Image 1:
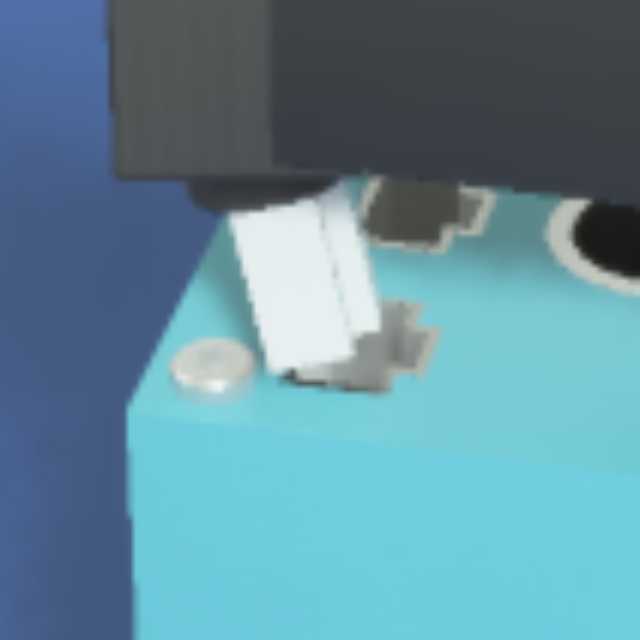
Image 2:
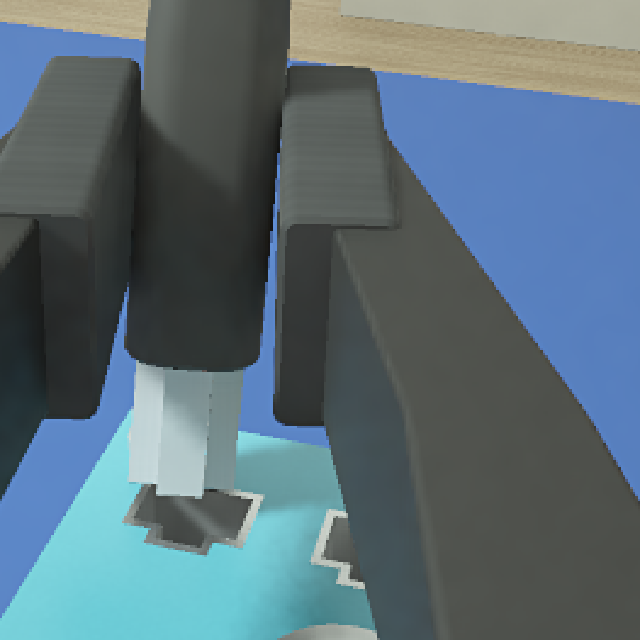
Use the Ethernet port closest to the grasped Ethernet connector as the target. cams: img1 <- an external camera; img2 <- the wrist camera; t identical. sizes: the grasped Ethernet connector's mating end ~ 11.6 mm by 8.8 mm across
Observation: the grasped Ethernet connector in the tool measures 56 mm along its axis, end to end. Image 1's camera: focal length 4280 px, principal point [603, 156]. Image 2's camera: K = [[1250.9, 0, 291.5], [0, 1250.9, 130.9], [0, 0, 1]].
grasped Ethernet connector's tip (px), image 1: [313, 329]
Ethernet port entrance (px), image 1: [353, 342]
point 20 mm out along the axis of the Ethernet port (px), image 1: [350, 126]
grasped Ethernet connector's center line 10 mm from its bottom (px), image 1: [285, 221]
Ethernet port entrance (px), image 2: [193, 509]
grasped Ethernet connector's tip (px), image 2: [182, 473]
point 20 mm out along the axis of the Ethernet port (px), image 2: [195, 357]
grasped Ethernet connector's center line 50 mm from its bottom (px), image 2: [218, 33]
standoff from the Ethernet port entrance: 2 mm
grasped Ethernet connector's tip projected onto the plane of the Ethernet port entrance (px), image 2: [182, 489]
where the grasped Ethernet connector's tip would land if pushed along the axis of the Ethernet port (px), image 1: [313, 353]
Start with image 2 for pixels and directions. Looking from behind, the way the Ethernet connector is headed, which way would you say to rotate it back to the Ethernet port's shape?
Clockwise.
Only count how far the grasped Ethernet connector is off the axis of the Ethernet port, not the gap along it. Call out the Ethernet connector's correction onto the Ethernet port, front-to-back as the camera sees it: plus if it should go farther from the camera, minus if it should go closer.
-3 mm
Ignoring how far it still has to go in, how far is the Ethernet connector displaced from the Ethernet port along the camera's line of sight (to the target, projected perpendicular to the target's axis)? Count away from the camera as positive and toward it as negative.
+3 mm
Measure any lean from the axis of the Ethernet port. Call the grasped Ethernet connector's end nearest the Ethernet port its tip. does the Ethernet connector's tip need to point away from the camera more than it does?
yes
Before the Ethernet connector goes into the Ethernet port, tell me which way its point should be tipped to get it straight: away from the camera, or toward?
Away
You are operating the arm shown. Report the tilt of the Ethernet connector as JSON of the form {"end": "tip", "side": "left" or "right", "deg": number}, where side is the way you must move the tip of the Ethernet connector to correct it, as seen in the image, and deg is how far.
{"end": "tip", "side": "right", "deg": 4.0}
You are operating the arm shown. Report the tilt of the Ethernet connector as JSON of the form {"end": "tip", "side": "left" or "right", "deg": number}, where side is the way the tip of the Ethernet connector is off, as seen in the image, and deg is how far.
{"end": "tip", "side": "left", "deg": 4.0}
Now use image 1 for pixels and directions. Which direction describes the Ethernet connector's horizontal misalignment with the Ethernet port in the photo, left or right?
Left
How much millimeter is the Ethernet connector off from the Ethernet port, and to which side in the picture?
3 mm to the left
